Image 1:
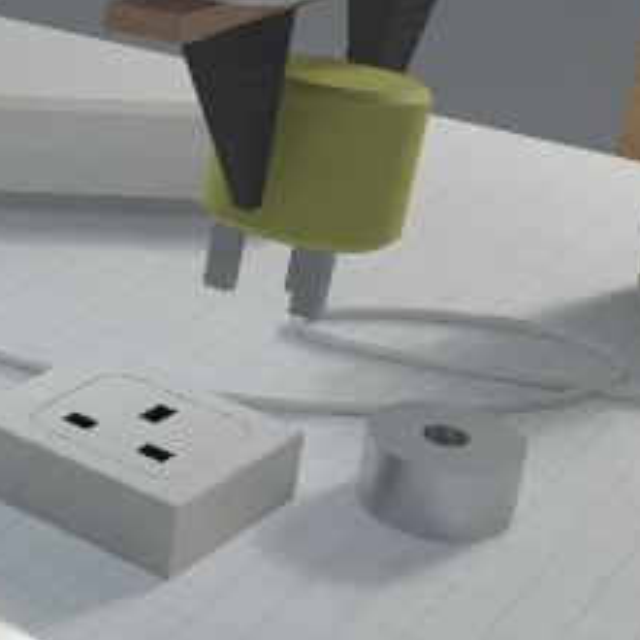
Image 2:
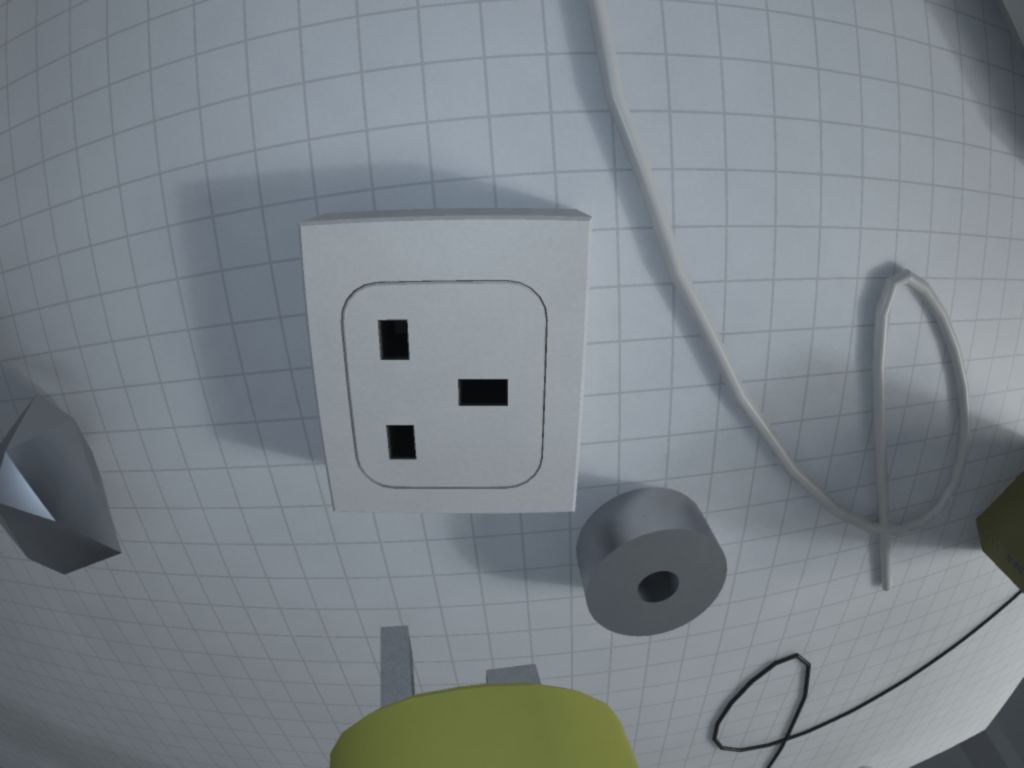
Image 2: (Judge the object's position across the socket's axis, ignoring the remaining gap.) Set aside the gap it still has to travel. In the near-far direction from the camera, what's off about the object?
It's too far from the camera.
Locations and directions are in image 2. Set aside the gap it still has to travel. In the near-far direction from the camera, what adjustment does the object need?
Move it nearer the camera.
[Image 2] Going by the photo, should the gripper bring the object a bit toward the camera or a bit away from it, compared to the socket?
A bit toward the camera, 30.5 mm.
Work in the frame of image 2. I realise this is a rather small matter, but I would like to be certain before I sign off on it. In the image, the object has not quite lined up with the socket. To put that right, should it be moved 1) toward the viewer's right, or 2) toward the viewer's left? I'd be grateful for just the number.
2
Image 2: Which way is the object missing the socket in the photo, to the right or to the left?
It's missing it to the right.
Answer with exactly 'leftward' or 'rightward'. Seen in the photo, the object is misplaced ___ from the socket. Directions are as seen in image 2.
rightward
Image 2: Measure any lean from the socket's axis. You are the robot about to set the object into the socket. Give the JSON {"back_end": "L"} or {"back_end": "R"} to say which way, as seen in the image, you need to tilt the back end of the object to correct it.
{"back_end": "L"}
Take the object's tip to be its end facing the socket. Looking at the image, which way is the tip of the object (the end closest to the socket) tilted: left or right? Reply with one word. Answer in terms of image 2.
left
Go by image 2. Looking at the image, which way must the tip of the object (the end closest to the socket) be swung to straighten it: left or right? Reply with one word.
right
